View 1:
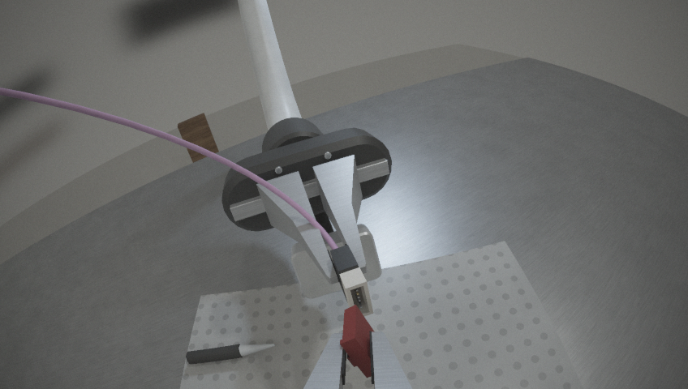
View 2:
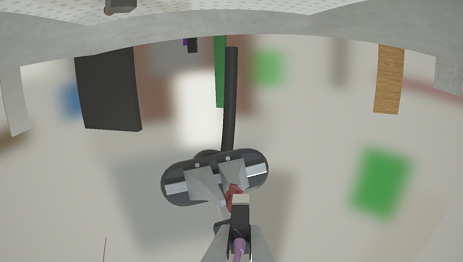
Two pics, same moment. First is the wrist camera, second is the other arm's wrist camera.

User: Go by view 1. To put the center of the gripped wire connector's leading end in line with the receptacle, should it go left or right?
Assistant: Right
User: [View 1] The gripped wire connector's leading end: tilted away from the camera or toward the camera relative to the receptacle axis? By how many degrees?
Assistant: Away, 18 degrees
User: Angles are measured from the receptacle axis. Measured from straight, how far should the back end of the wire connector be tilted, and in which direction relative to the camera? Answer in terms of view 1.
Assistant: 18°, away from the camera
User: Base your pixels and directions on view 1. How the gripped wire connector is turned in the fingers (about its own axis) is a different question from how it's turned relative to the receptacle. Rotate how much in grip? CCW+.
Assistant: -27°
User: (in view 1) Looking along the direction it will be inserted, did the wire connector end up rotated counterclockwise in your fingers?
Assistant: Yes
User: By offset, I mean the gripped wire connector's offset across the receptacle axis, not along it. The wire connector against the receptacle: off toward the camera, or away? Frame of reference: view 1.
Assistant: toward the camera
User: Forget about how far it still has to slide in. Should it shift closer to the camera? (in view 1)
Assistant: No
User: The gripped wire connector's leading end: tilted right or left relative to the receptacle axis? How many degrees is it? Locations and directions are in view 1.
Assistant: Right, 12 degrees
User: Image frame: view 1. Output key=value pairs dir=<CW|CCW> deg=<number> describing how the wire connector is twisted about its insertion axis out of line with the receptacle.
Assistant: dir=CCW deg=17
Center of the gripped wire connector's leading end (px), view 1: [360, 322]
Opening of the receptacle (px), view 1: [360, 301]
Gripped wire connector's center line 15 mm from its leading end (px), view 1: [361, 349]
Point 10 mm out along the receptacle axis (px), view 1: [368, 319]
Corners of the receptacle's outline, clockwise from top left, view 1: [350, 290], [363, 285], [369, 312], [357, 316]
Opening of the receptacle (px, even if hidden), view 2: [241, 208]
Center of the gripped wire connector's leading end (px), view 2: [236, 202]
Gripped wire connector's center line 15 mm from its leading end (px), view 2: [231, 196]
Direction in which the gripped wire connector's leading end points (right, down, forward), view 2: [0.17, -0.05, -0.98]
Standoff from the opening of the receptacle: 12.6 mm
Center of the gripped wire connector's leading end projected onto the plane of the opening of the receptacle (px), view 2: [235, 214]
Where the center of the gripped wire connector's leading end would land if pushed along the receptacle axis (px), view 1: [350, 298]
